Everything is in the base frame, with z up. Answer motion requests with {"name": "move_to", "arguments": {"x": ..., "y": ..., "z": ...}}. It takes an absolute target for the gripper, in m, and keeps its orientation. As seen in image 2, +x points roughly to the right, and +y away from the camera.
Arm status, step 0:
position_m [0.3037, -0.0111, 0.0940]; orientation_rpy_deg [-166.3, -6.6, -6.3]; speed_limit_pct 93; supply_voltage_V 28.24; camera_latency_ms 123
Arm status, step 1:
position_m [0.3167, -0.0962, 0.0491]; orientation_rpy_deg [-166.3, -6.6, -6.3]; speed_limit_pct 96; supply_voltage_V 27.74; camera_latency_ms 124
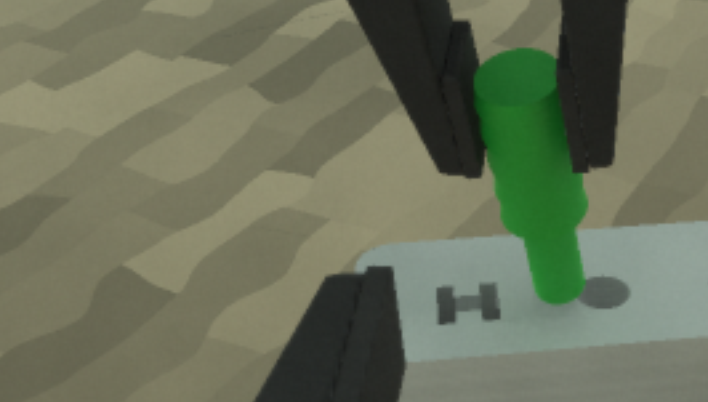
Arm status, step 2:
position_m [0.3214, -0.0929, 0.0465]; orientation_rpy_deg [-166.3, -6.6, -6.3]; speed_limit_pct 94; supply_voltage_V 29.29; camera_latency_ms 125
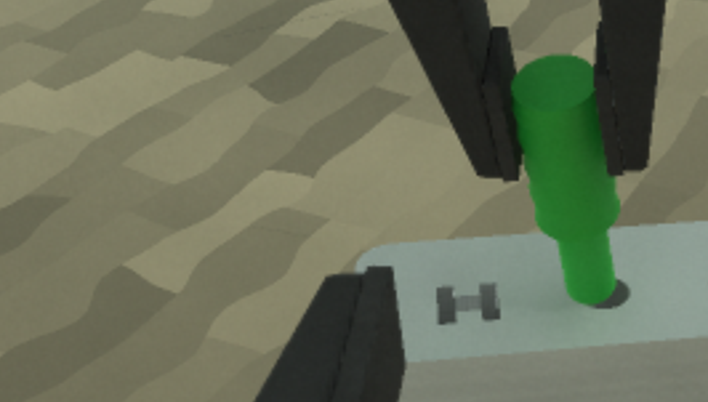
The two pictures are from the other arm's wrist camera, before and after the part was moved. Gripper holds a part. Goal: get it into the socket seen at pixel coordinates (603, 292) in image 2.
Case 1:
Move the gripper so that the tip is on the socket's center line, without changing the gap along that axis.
{"name": "move_to", "arguments": {"x": 0.3232, "y": -0.0931, "z": 0.0465}}
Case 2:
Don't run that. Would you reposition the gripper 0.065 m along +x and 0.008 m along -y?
{"name": "move_to", "arguments": {"x": 0.3864, "y": -0.1009, "z": 0.0465}}
